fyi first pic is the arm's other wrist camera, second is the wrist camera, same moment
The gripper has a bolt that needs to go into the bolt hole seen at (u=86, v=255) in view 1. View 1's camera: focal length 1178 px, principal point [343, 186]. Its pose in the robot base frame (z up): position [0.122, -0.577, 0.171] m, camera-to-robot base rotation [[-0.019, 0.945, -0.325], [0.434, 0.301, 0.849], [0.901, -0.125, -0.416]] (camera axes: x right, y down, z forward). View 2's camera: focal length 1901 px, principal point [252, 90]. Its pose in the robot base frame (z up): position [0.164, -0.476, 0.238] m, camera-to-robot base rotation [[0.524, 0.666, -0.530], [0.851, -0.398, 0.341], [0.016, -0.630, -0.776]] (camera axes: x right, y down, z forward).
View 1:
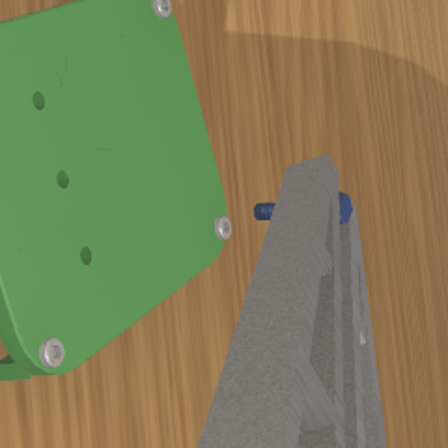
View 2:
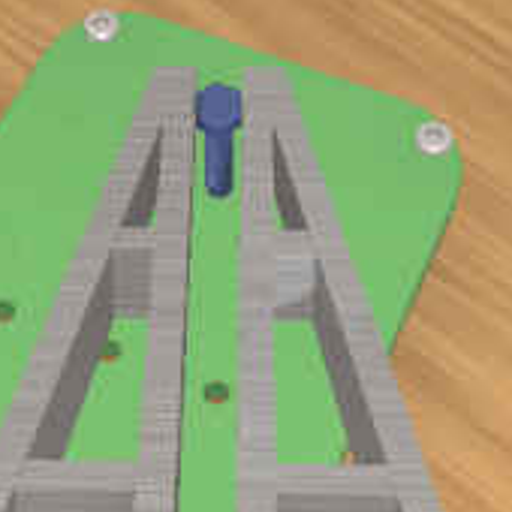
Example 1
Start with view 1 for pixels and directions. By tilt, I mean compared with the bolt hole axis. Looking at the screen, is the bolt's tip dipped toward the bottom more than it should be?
No

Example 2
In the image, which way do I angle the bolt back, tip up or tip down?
Tip down

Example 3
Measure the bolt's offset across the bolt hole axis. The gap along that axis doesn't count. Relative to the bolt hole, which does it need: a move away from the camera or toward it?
toward

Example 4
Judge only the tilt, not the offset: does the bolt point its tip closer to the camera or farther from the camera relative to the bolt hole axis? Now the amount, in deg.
6 degrees farther

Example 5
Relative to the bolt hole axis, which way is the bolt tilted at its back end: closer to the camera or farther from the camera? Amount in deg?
6 degrees closer
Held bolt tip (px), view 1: [258, 211]
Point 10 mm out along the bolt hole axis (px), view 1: [133, 250]
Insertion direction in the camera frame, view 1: [-0.90, 0.12, 0.42]
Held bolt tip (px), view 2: [219, 187]
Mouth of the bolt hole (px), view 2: [216, 393]
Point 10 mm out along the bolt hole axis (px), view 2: [216, 348]
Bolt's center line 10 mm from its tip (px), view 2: [218, 138]
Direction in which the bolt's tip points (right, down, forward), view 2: [-0.01, 0.53, 0.85]
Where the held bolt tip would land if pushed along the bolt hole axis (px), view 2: [218, 347]
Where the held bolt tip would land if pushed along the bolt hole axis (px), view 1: [100, 232]
